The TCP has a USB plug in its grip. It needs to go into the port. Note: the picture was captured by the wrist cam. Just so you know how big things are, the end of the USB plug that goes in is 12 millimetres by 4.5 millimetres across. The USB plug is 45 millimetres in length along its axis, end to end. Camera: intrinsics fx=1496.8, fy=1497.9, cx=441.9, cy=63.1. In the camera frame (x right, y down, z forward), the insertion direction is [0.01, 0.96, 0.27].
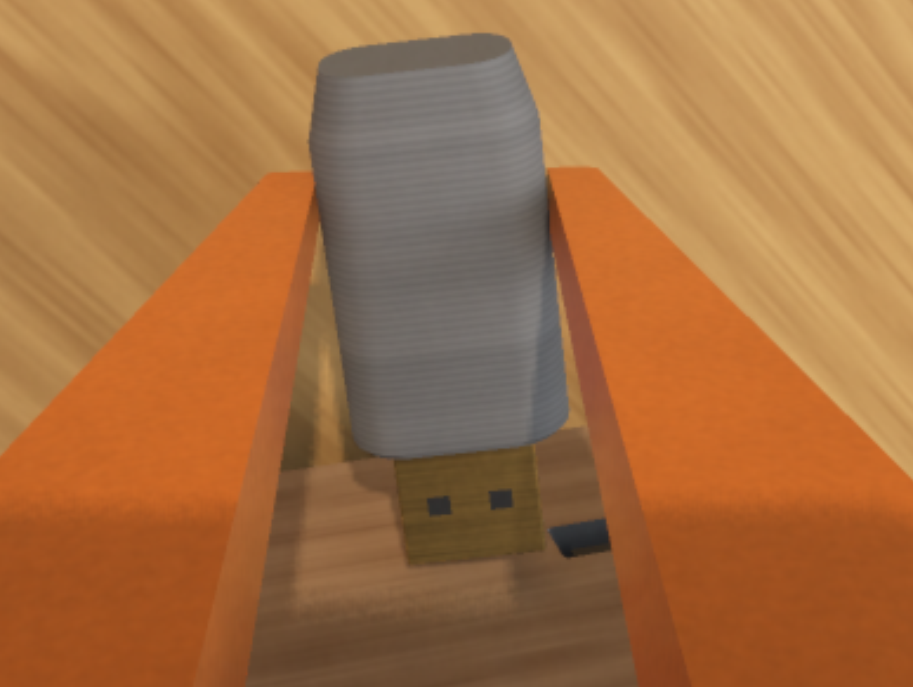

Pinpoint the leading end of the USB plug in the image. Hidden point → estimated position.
(476, 543)
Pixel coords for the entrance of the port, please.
(619, 532)
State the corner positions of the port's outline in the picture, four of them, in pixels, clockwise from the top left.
(546, 528), (671, 507), (694, 536), (564, 558)
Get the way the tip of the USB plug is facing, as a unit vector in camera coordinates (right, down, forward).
[0.11, 0.95, 0.30]
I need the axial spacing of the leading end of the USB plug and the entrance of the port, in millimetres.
2.6 mm
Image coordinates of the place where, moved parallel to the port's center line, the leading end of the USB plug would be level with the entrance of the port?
(476, 569)
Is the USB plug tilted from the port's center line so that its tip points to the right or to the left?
Right
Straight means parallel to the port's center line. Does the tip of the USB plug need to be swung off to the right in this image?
No.
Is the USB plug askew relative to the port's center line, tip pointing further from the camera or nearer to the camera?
Further
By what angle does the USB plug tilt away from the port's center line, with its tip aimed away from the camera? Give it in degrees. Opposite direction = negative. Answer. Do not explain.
2
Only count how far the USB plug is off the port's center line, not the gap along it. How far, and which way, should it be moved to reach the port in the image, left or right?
12.8 mm right
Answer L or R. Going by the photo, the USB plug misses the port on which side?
L
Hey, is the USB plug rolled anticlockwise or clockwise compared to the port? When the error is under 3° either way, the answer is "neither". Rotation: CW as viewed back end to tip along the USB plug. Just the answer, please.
Clockwise
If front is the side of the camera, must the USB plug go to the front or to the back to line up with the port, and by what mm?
To the back, 6.4 mm.
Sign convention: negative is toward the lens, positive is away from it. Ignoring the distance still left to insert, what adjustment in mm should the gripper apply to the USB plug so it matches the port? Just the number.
6.4
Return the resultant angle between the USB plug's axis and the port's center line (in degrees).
6°
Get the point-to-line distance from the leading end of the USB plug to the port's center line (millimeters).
14.3 mm
